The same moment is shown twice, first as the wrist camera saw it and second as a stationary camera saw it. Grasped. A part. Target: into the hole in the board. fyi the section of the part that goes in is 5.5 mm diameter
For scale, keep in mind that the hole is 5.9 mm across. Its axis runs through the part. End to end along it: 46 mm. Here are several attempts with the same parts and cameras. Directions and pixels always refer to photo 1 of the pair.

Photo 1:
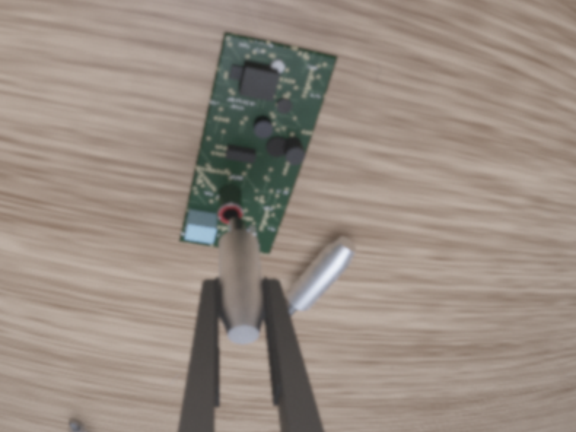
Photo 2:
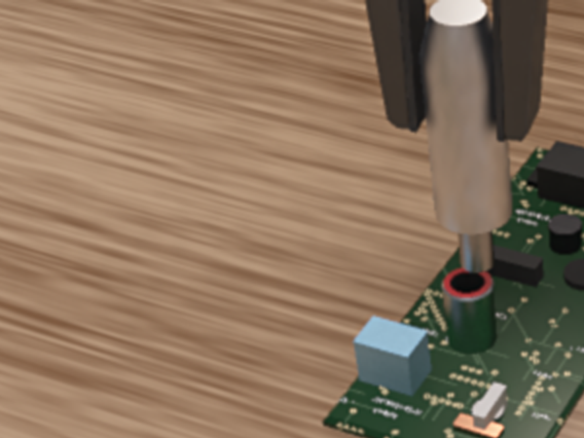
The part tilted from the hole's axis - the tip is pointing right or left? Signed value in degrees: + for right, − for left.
0

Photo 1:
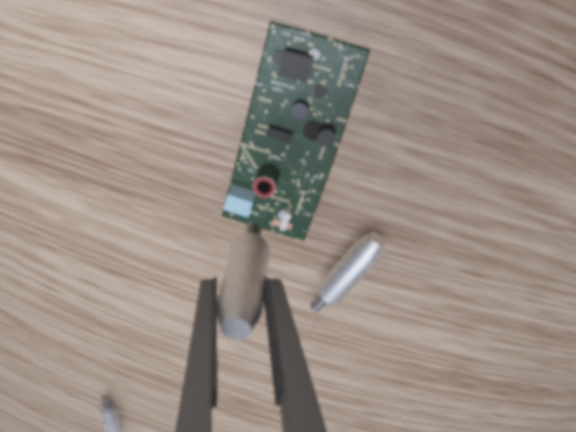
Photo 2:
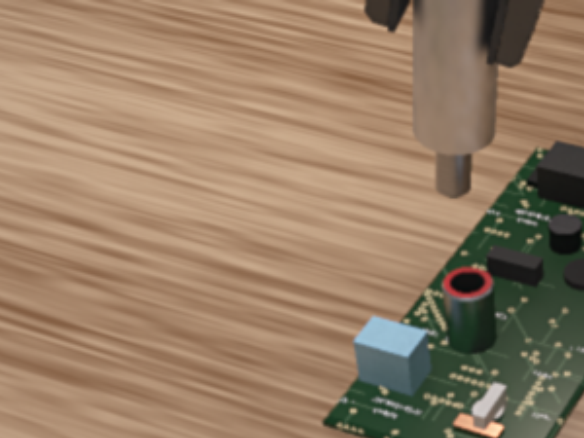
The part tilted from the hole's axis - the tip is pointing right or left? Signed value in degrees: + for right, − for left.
-5
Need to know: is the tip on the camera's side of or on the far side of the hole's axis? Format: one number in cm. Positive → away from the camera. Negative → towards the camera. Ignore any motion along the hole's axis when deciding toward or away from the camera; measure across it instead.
0.39

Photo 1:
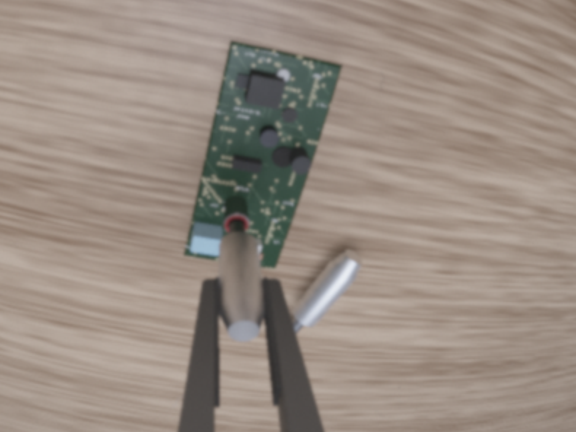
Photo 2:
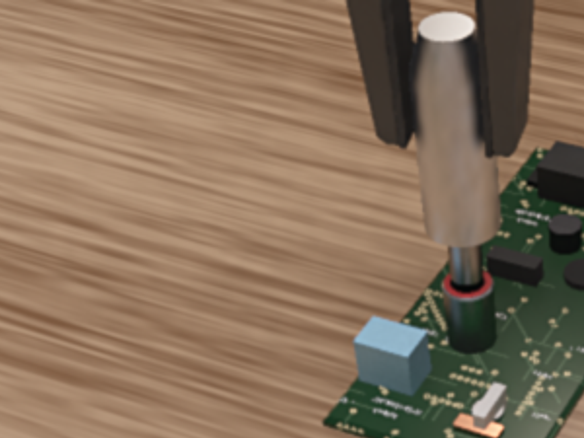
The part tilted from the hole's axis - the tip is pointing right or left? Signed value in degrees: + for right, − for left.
0
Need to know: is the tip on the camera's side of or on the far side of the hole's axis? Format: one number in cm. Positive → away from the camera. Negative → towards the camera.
0.00

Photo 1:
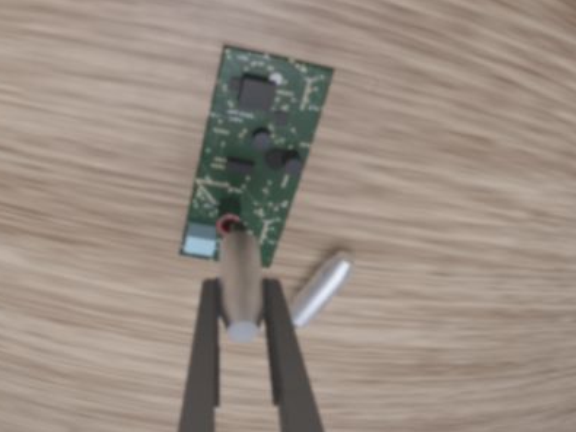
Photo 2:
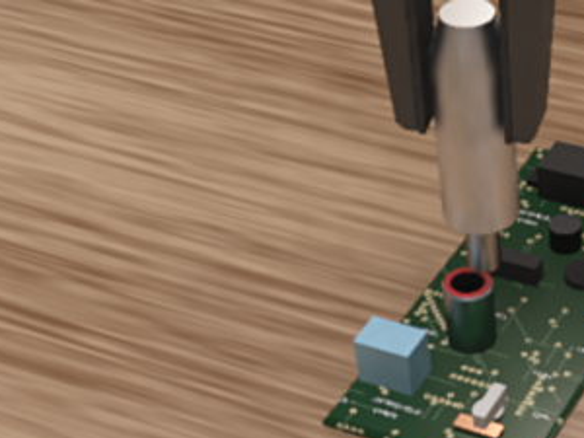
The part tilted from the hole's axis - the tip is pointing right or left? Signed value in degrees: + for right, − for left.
0
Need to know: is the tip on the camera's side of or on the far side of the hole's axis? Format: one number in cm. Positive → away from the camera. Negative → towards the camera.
-0.16

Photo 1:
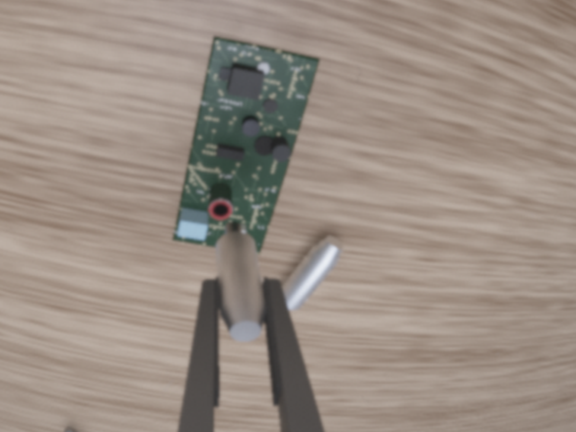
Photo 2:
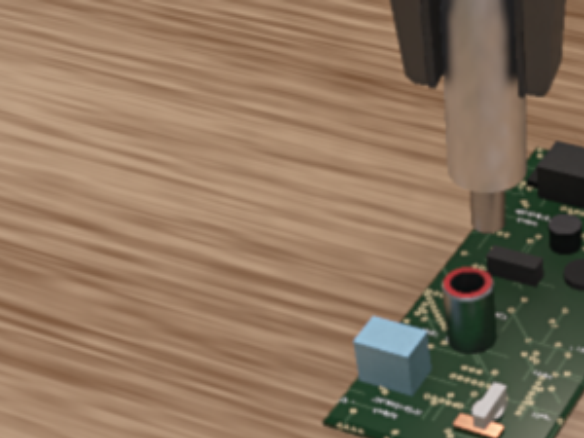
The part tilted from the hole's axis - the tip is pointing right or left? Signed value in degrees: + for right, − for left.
-2
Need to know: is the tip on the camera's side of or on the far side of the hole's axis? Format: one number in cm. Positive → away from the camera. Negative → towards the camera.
-0.09
